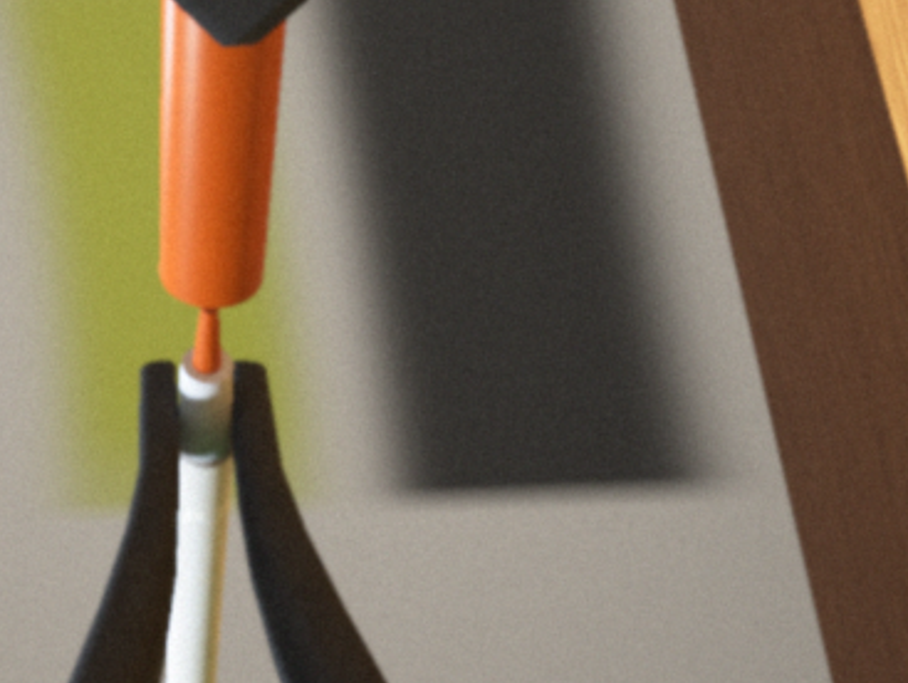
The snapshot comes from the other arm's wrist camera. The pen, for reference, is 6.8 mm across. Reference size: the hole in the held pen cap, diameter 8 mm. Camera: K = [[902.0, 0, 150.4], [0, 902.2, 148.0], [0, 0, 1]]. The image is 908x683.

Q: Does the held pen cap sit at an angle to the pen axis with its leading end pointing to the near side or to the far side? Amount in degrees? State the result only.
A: 0°

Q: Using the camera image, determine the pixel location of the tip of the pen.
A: (209, 307)

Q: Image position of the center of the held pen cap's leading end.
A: (211, 274)

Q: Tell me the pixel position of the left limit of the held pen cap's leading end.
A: (160, 271)

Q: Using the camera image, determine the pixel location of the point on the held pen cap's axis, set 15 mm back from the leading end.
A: (217, 160)

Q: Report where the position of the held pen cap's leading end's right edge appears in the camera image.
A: (263, 277)

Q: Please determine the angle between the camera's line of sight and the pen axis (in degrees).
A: 47

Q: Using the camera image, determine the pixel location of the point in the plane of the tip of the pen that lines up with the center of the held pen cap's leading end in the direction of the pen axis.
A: (209, 307)

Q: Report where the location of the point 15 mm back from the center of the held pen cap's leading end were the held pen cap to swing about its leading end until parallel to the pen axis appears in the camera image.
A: (217, 160)
